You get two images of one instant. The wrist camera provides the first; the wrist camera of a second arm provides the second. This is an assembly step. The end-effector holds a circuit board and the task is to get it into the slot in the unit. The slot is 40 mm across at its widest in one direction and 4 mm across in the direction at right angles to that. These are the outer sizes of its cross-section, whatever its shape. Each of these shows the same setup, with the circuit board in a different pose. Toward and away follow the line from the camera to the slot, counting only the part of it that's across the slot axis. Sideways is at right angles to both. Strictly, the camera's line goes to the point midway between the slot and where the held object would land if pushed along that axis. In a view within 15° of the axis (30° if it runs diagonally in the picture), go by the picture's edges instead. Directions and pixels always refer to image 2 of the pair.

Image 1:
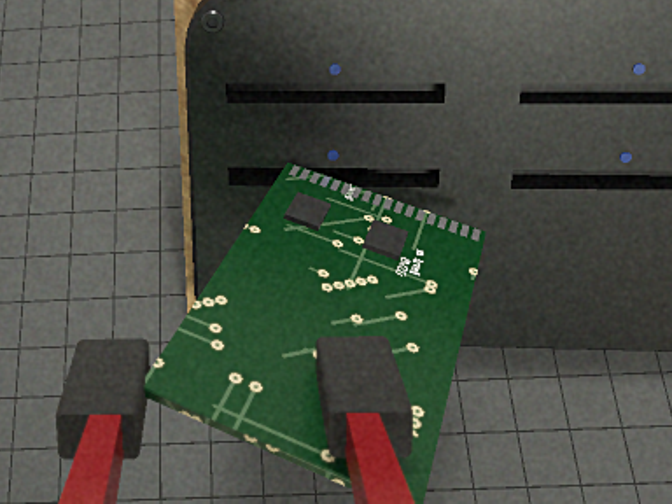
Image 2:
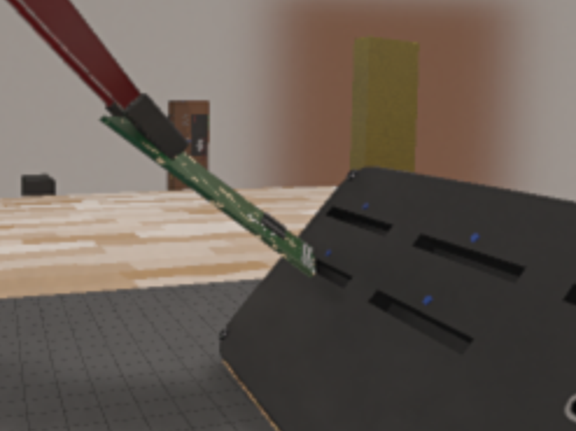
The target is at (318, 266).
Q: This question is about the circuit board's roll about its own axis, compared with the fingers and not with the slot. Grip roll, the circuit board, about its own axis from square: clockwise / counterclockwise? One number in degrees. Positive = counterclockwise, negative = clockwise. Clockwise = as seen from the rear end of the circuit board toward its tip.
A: -11
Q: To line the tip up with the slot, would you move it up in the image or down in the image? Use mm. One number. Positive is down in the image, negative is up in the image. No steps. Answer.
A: -0.1
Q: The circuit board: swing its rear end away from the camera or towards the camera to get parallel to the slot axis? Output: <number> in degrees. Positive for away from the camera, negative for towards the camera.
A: -18

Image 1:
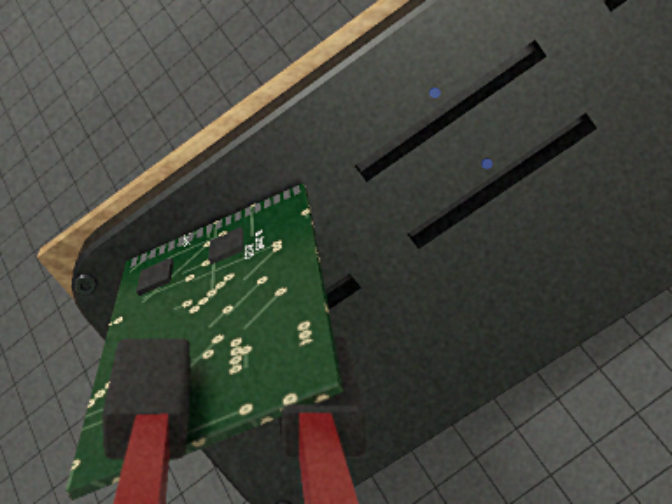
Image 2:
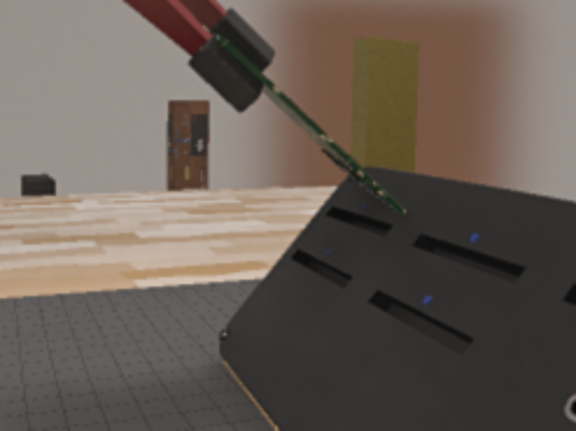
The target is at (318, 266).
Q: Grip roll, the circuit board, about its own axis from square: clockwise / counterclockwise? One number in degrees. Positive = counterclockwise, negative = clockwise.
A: 25
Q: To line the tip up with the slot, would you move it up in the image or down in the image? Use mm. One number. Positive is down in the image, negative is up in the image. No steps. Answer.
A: 26.5
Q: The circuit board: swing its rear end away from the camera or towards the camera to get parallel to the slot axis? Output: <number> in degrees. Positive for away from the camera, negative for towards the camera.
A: -2
